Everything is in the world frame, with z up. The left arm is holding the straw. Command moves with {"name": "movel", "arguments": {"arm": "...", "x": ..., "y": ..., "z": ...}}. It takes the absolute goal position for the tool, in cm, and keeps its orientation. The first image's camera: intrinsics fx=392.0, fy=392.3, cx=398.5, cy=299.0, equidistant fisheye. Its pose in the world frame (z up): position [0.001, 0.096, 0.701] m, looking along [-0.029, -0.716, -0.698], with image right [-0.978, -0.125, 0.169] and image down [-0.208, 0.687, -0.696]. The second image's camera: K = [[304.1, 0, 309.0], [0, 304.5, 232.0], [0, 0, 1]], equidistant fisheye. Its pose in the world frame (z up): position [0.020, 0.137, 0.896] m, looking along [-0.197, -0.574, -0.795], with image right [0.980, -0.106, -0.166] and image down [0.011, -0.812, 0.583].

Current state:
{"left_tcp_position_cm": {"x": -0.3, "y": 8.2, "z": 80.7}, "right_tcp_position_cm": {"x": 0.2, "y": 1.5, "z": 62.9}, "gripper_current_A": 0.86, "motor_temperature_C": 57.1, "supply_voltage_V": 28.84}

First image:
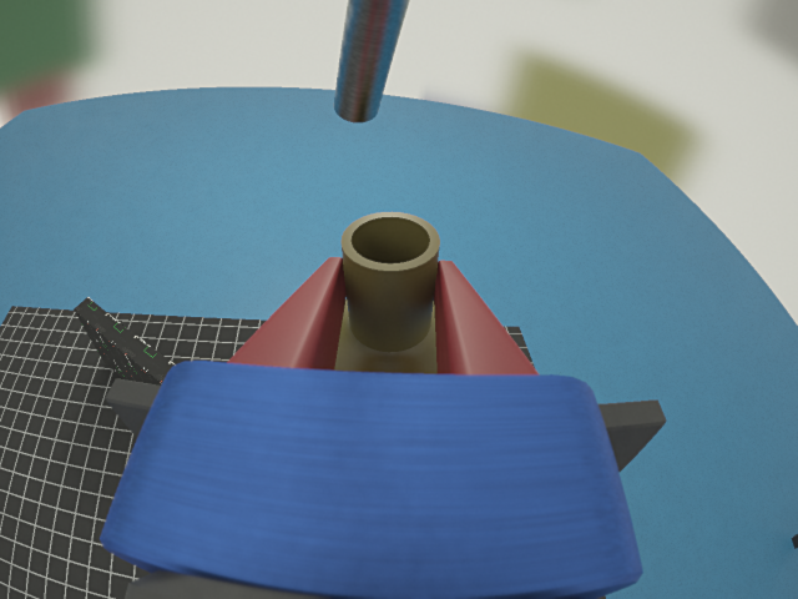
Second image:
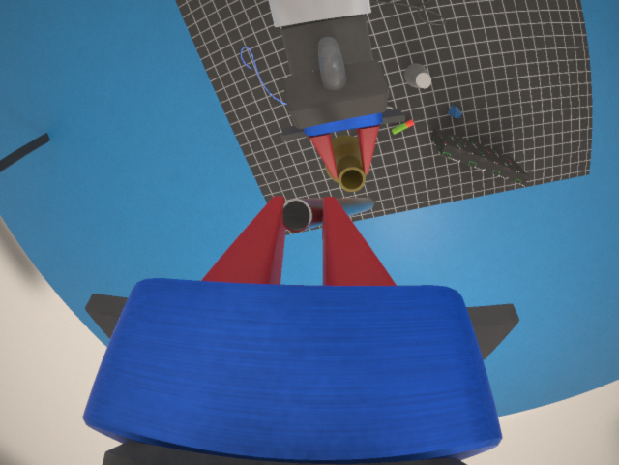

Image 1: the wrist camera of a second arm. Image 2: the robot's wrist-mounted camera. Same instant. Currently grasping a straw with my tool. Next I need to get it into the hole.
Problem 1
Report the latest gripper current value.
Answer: 0.86 A
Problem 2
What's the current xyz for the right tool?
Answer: {"x": 0.2, "y": 1.5, "z": 62.9}
